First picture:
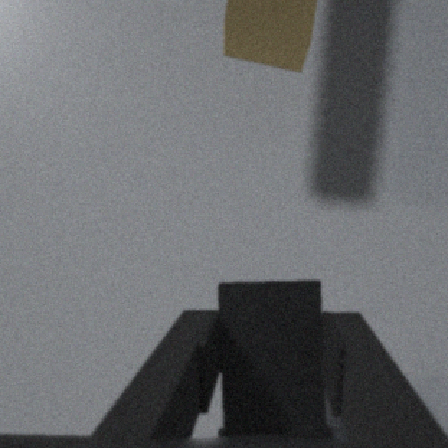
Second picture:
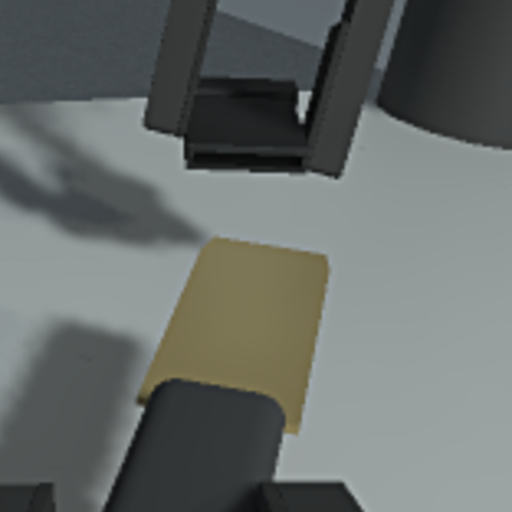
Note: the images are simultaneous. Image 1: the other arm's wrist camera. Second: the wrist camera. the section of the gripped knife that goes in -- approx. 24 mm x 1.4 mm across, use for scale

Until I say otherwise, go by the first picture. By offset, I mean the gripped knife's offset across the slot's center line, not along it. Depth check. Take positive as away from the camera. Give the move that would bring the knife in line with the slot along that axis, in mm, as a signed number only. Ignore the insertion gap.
+3
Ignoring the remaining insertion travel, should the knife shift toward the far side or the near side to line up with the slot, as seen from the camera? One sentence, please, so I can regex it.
It should shift toward the far side.
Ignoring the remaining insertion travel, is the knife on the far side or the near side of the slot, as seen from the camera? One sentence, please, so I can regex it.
It is on the near side.
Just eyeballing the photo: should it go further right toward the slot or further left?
It should go further left.
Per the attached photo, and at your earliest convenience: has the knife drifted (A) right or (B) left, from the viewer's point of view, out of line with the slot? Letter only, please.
A
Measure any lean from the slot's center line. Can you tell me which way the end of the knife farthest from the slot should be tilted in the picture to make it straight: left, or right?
Left
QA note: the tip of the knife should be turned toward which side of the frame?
Right
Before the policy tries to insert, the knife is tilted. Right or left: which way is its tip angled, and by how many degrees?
Left, 11 degrees
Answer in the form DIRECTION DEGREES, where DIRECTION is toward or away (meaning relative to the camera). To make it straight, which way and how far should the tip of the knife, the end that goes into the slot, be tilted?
away 2
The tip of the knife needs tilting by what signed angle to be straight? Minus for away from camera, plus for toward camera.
-2°
